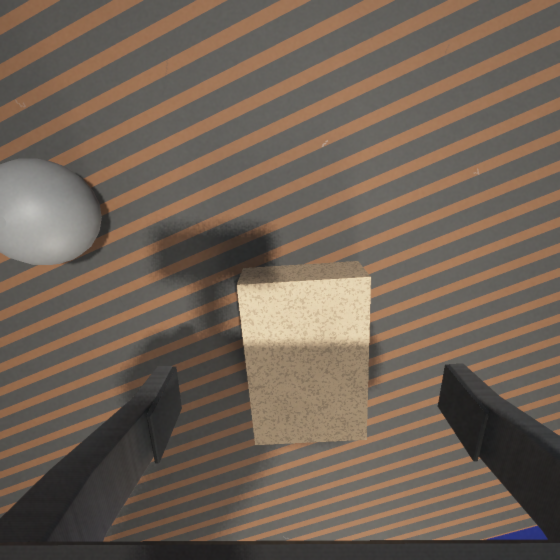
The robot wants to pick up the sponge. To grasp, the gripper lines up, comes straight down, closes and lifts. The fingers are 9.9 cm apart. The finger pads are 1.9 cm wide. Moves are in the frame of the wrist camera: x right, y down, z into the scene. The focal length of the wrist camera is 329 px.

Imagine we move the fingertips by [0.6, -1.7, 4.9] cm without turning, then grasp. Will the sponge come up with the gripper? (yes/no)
no

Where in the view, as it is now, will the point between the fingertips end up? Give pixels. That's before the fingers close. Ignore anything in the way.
[312, 324]

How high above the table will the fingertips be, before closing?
3.7 cm
